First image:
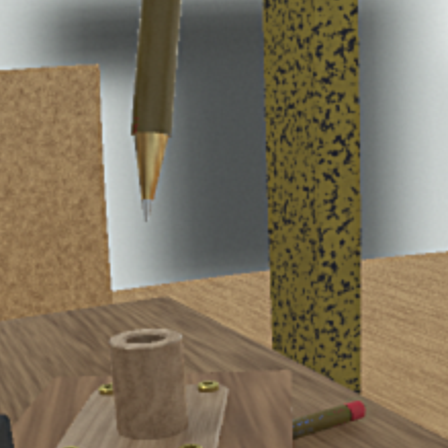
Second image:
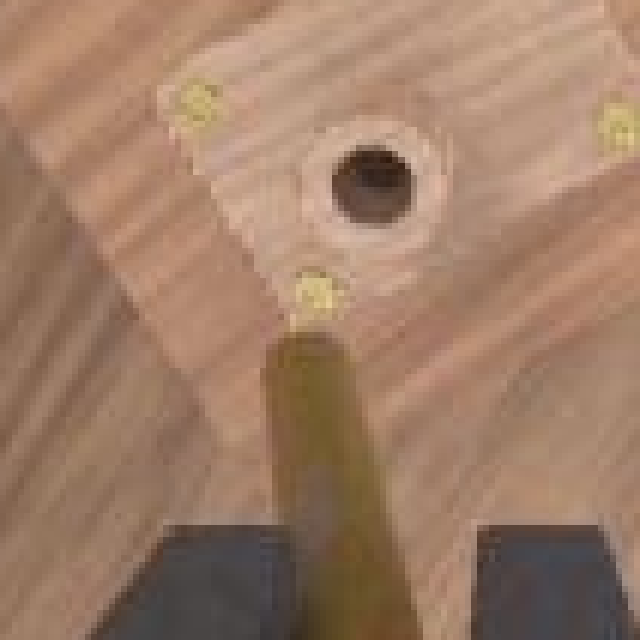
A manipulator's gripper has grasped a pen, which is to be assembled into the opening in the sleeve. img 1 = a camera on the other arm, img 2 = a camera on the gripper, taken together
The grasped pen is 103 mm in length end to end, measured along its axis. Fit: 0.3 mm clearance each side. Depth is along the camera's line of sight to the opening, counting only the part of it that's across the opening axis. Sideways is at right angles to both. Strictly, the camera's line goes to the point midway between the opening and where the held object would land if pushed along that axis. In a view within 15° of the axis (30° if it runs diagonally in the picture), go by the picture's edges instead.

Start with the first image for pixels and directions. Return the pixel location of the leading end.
[146, 221]

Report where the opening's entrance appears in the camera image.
[145, 337]

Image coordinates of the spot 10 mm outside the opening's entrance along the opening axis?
[142, 295]

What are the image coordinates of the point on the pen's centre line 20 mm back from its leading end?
[151, 131]

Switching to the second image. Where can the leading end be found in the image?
[297, 319]

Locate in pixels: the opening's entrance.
[372, 188]

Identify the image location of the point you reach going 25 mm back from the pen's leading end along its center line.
[311, 395]

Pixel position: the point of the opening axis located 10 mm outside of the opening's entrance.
[365, 209]

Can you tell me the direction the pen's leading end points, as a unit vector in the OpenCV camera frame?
[-0.18, -0.36, 0.92]

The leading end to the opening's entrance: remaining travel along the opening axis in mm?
28.3 mm

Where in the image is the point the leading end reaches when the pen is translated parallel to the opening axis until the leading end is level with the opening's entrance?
[327, 248]

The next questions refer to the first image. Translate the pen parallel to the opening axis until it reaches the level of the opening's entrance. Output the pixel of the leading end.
[154, 346]

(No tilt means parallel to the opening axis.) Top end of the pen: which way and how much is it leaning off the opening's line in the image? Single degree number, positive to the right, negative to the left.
6°

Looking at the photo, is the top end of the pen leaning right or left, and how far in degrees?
Right, 6°

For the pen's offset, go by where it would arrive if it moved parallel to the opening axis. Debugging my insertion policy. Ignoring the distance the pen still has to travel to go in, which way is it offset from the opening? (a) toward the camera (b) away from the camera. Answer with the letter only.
a

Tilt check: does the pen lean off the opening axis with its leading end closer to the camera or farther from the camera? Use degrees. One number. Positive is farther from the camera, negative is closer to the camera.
-8

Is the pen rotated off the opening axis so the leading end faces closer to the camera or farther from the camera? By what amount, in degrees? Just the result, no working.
8° closer
